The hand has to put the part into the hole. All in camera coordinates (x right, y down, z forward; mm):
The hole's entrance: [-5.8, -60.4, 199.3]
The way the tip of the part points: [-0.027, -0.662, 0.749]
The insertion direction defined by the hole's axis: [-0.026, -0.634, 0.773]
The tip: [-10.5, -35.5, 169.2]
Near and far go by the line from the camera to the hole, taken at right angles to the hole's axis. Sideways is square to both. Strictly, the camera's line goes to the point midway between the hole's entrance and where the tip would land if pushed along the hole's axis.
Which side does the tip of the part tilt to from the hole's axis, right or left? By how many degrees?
0 degrees
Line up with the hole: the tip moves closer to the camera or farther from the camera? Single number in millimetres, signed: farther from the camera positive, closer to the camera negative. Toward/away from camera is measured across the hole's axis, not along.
-0.5
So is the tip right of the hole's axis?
no
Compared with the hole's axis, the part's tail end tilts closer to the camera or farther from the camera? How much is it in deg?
farther, 2 degrees
